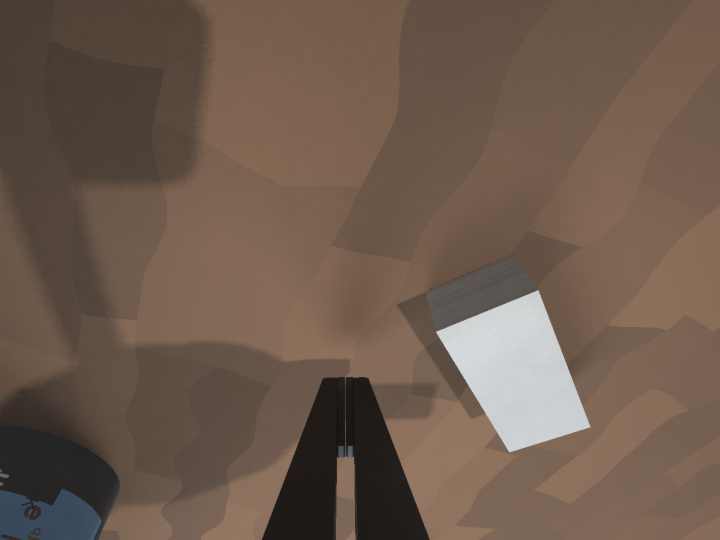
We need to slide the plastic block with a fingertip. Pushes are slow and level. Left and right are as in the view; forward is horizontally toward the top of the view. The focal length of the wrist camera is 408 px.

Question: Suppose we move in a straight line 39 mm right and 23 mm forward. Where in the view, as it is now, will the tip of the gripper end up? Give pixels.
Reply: (488, 322)

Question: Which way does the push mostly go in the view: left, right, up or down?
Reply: right

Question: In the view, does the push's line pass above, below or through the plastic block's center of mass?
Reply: Above it

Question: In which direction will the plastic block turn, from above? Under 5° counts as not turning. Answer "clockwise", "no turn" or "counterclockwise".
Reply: clockwise
